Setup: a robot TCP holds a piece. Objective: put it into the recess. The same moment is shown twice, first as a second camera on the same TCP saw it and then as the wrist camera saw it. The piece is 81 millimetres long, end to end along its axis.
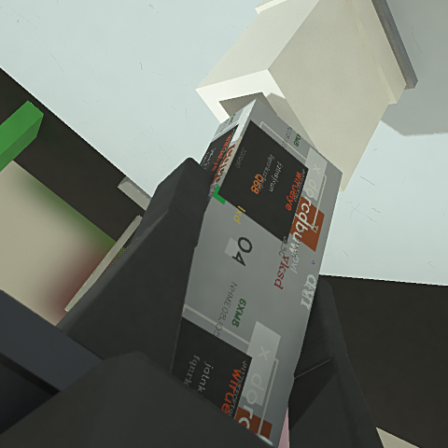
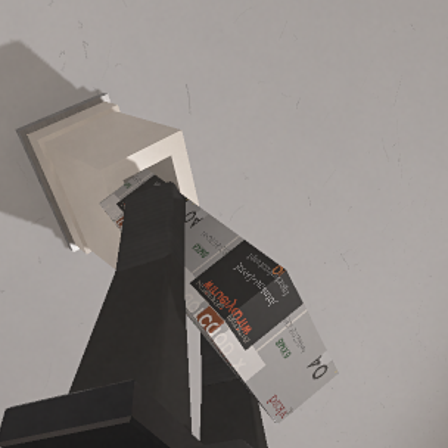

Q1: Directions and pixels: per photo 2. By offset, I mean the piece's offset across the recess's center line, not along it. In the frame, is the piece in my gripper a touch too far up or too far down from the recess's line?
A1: down
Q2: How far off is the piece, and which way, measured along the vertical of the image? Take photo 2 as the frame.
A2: 5.4 mm toward the bottom
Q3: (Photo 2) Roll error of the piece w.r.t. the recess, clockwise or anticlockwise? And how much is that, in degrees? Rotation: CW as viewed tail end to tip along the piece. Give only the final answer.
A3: Anticlockwise, 15°
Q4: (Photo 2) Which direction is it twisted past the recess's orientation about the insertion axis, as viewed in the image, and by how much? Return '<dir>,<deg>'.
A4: counterclockwise,15
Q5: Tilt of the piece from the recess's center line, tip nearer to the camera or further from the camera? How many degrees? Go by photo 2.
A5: Further, 10°
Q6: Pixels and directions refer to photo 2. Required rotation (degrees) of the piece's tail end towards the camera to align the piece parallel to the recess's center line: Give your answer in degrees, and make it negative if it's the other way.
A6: -10
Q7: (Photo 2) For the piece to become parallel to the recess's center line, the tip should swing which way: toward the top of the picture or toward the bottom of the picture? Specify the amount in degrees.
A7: Down, 7°
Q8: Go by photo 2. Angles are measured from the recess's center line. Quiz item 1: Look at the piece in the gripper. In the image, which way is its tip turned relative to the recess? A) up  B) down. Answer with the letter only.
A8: A
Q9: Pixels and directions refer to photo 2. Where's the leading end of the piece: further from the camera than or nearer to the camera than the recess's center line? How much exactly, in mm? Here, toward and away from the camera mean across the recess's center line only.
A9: Nearer, 4.7 mm
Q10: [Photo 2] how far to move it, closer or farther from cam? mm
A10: farther, 4.7 mm
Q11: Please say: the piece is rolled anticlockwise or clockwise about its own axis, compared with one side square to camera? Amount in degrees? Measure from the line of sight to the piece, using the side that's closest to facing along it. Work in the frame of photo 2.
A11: Clockwise, 9°
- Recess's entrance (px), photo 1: (269, 140)
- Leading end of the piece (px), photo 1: (280, 148)
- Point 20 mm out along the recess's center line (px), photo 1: (240, 183)
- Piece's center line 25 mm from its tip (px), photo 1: (257, 209)
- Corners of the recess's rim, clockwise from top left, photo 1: (218, 101), (262, 91), (318, 178), (274, 178)
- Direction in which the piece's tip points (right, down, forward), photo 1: [0.36, -0.77, 0.54]
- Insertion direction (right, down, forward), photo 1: [0.52, -0.74, 0.42]
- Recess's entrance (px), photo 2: (161, 215)
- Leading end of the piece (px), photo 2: (151, 226)
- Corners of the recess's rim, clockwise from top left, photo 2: (123, 180), (171, 155), (193, 244), (152, 270)
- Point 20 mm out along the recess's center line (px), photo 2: (193, 232)
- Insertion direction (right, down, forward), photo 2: [-0.60, -0.38, 0.71]
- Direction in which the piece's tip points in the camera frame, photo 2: [-0.42, -0.43, 0.80]
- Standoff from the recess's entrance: 3.9 mm
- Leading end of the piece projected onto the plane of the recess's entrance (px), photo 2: (145, 223)
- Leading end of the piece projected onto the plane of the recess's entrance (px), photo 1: (285, 140)
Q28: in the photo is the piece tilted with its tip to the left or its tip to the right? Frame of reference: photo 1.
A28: left
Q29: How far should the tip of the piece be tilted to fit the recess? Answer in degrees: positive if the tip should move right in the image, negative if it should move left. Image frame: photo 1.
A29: +9°
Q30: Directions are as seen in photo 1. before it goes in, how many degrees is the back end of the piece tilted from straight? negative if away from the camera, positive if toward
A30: +7°
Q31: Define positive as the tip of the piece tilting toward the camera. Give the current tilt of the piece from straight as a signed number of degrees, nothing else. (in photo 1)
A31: -7
